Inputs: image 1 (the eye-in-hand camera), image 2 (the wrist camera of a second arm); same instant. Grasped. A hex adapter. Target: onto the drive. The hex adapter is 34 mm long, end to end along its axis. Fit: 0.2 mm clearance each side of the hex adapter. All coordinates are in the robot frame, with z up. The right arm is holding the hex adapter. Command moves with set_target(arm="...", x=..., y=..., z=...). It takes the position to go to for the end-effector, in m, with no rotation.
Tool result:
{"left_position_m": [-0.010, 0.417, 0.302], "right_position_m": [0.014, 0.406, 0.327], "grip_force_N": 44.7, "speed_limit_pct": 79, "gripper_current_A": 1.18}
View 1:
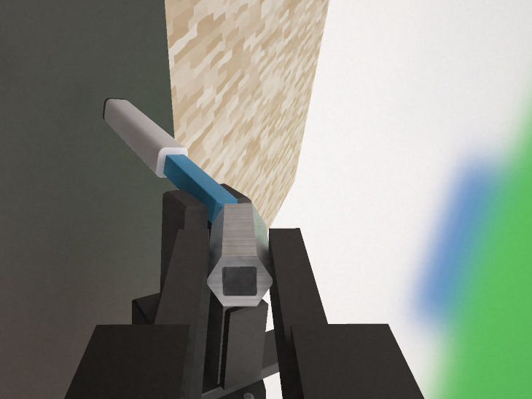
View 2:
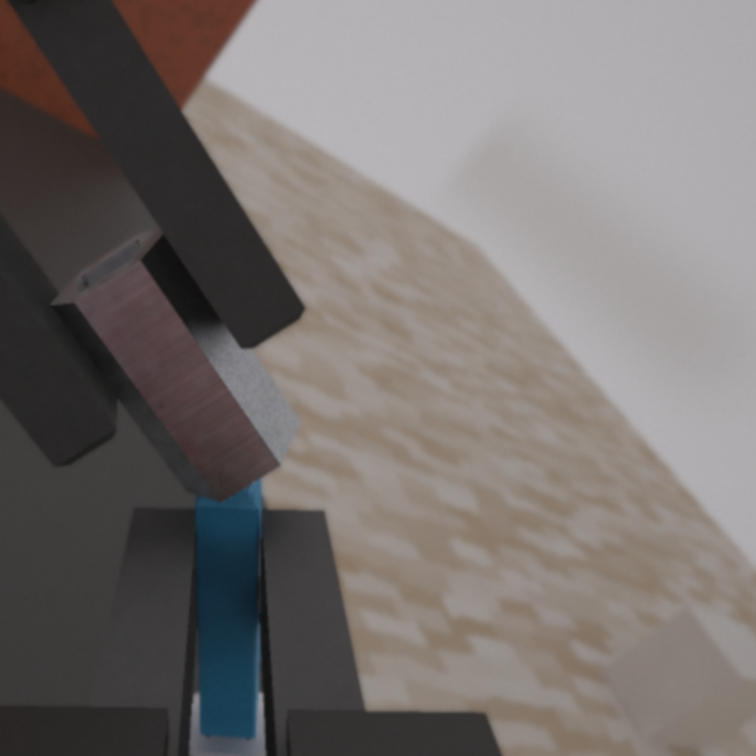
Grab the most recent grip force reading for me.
44.7 N

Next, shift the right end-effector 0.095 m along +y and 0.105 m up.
set_target(arm="right", x=0.014, y=0.501, z=0.432)
